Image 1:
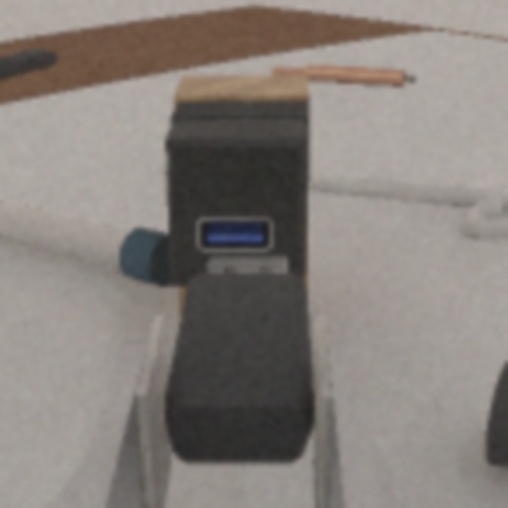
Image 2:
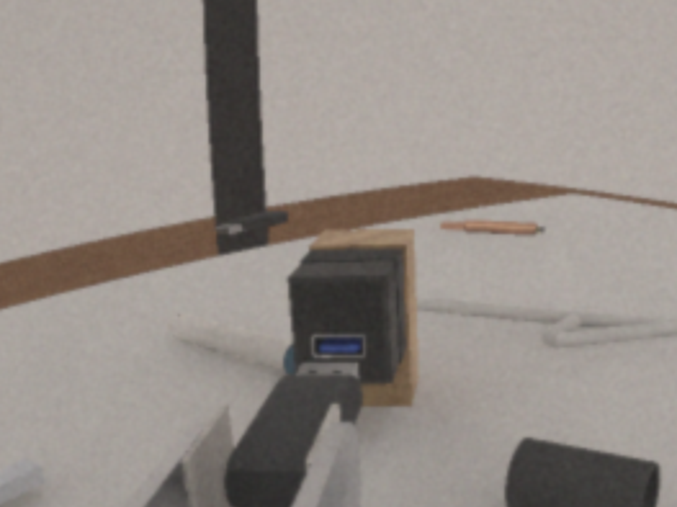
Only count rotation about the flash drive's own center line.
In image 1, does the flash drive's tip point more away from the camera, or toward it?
Away
